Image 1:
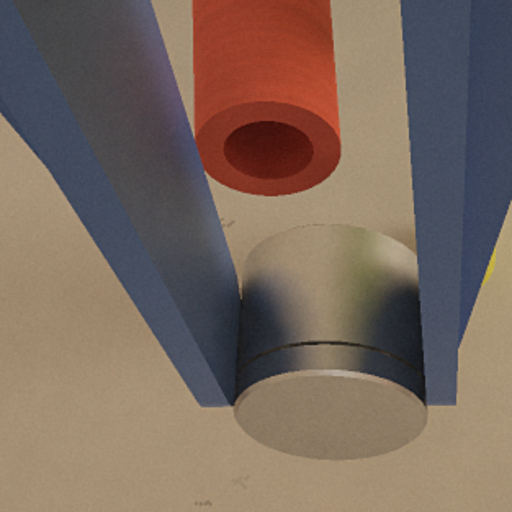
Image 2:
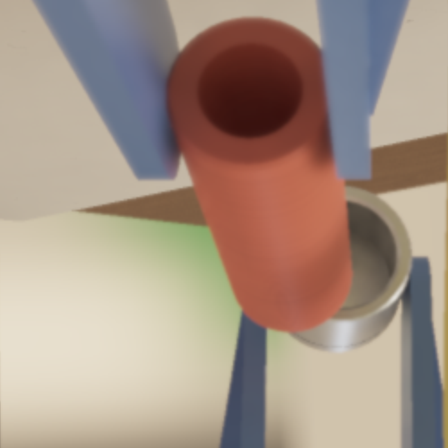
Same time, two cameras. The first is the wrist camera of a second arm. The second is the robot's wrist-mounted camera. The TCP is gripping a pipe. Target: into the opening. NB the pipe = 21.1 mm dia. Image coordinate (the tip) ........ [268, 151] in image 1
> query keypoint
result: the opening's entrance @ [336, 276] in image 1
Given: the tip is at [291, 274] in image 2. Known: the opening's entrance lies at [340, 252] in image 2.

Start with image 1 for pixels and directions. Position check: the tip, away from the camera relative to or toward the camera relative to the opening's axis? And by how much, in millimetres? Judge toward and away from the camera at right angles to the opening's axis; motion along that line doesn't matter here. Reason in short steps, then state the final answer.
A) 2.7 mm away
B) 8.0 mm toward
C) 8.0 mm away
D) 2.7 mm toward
Image 1: tip at [268, 151], opening at [336, 276]
Image 2: tip at [291, 274], opening at [340, 252]
Let g be the gap along the axis, d the offset away from image 1's camera, and s the offset to the right in image 1
s ≈ -10.6 mm
In image 1 it looks 17.7 mm out along the axis: 0.83 g - 0.55 d - 0.02 s = 17.7
In image 2 it looks -5.2 mm out along the axis: 0.31 g + 0.91 d + 0.27 s = -5.2
Solving: g = 15.8 mm, d = -8.0 mm
So: B

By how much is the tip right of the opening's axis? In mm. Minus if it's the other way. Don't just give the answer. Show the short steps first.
Tip at [268, 151], opening at [336, 276]
Gap along the axis ≈ 15.7 mm
Pushed straight in, it lands at [263, 239]
Its miss has a component of 74.3 px left
Scale that way ≈ 7.01 px/mm
Offset = 74.3 / 7.01 = 10.6 mm
So: -10.6

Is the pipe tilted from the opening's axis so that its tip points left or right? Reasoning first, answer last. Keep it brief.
Tip at [268, 151]
20 mm back along its center line: [264, 47]
If it were straight, that would be at [275, 46]
The difference has a component of 11.1 px left
At about 6.69 px/mm, that's 11.1 / 6.69 = 1.7 mm
Its tail end leans asin(1.7 / 20) = 5° that way, so its tip points right
So: right
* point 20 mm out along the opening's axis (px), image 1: [339, 168]
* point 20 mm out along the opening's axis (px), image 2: [346, 216]
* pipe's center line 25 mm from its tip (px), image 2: [280, 226]
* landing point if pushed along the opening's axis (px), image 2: [289, 299]
